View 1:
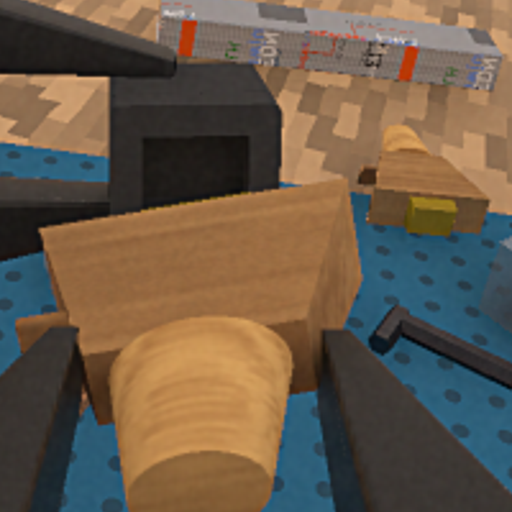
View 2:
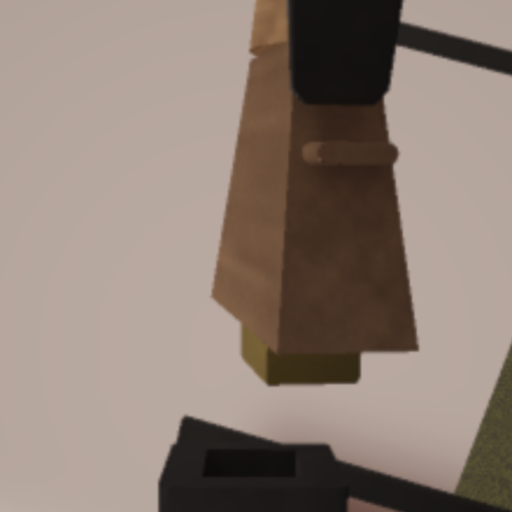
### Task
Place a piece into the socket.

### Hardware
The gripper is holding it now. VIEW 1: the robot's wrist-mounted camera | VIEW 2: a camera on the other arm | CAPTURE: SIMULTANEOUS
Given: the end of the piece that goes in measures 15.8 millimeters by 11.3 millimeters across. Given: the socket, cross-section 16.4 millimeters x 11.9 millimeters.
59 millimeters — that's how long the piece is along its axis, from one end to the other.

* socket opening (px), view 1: (195, 173)
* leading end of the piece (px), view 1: (202, 236)
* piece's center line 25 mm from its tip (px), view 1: (201, 316)
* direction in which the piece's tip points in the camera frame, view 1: [-0.02, -0.24, 0.97]
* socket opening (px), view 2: (251, 462)
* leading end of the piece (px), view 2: (297, 371)
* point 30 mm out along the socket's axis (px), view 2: (253, 221)
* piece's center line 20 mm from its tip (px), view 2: (302, 209)
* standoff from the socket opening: 11.5 mm
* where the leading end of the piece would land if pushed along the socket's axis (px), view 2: (296, 462)
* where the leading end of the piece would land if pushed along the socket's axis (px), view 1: (195, 208)
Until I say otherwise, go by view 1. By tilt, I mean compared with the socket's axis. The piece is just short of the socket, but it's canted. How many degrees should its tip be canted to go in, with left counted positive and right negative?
+5°
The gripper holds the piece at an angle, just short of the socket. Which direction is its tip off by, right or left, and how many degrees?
Right, 5 degrees
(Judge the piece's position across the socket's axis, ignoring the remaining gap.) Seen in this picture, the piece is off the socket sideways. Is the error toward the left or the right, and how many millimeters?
Toward the left, 1.3 mm
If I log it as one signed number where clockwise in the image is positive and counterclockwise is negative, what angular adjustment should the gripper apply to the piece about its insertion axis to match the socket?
11°
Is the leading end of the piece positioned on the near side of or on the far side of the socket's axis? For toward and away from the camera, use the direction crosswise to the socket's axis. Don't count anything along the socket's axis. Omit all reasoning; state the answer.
far side
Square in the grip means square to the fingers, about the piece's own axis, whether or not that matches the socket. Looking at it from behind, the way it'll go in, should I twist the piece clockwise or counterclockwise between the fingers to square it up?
clockwise
